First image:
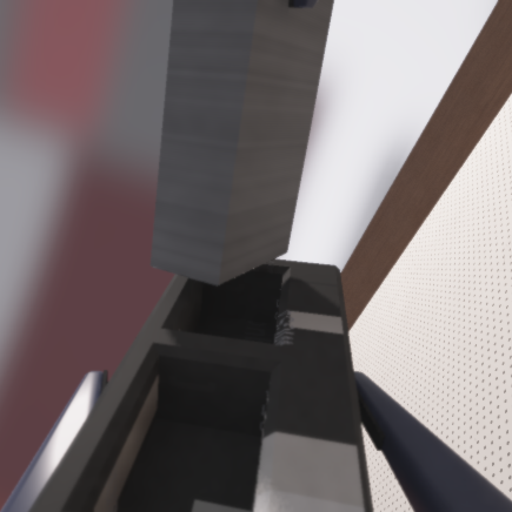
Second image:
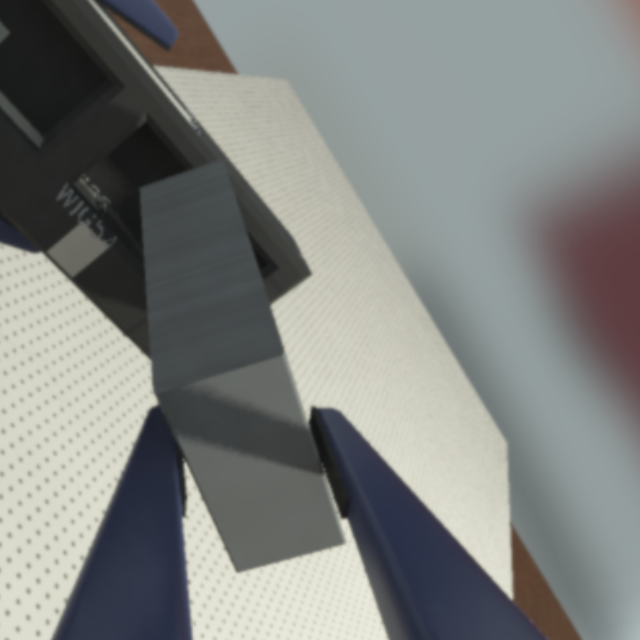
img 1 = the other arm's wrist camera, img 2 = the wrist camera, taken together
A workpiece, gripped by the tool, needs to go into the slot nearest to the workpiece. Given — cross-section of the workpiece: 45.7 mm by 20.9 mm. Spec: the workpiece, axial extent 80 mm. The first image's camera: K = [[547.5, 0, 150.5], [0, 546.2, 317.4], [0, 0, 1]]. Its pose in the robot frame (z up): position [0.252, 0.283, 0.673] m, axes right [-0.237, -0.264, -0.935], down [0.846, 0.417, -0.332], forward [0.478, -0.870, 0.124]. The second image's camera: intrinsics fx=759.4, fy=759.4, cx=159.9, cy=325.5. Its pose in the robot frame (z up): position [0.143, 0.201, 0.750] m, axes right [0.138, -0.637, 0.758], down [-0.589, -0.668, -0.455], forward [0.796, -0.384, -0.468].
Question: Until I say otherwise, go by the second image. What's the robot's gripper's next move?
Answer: Tilt the workpiece's tail end 5° to the near side, pivoting on its leading end. Turn it 21° counterclockwise, as seen from its tail end. Shift the workpiece 8.4 mm left and 5.4 mm to the near side. Then slide it straight in.
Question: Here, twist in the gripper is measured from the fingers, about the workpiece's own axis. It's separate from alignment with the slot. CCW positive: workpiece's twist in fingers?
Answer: +22°
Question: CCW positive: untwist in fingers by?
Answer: -22°
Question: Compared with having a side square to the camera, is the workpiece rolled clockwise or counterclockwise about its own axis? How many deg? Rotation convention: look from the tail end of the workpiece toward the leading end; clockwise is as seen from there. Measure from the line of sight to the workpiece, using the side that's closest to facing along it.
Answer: Counterclockwise, 6°
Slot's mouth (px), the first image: (234, 293)
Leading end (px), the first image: (224, 260)
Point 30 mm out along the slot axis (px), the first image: (244, 186)
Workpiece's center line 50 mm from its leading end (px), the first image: (250, 74)
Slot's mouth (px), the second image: (172, 230)
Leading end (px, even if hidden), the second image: (209, 252)
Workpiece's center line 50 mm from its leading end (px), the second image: (235, 369)
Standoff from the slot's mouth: 6.4 mm
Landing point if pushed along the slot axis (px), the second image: (207, 243)
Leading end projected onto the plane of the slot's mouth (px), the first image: (222, 280)
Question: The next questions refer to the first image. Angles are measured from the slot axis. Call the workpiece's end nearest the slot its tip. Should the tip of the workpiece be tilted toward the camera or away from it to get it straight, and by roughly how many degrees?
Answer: Away from the camera, 4°
